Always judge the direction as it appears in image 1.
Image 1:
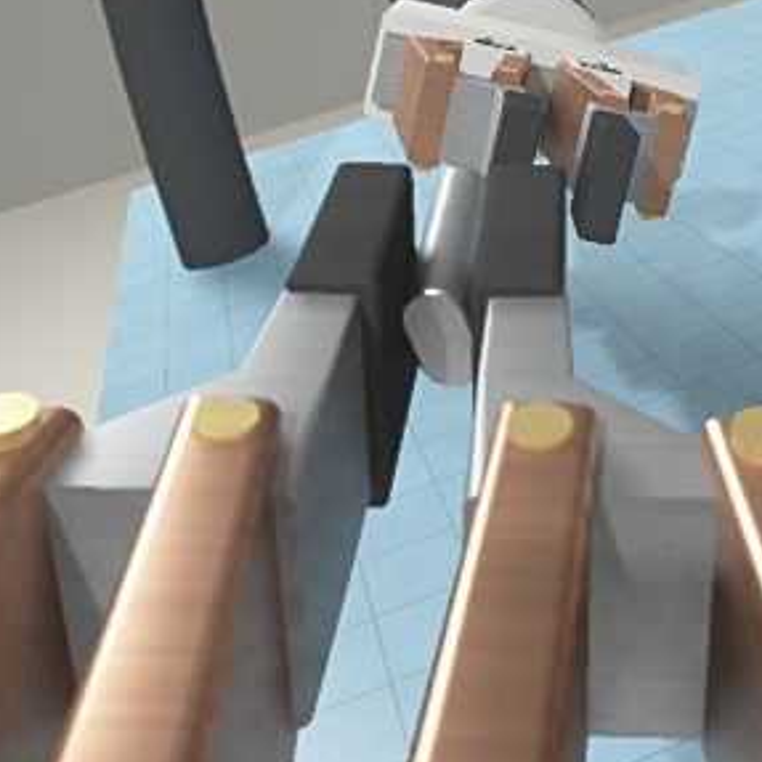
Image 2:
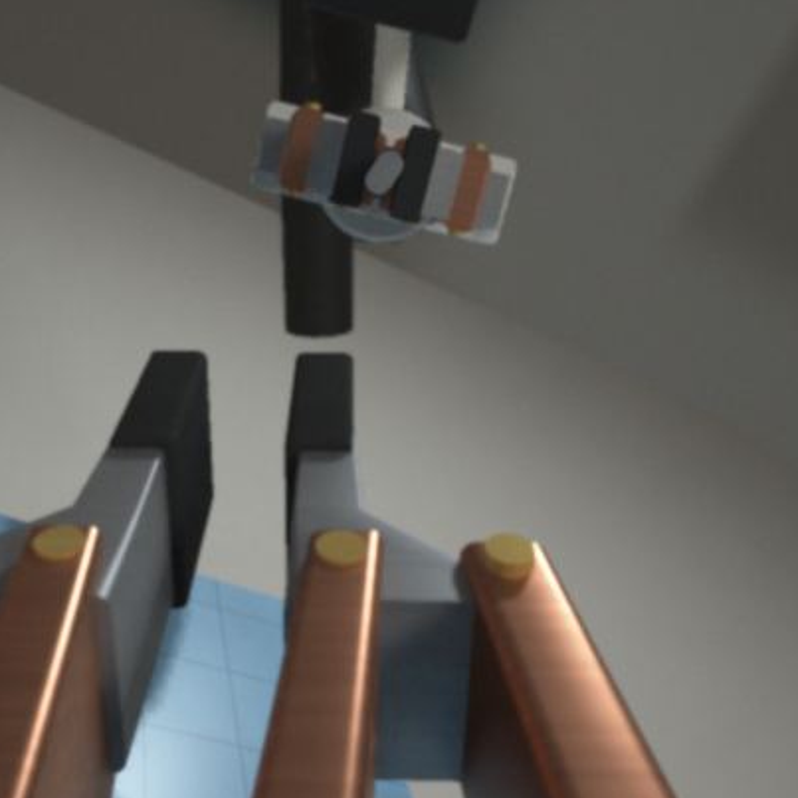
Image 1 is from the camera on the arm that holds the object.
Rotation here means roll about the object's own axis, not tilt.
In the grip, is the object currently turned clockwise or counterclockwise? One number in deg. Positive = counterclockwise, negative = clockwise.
19.7
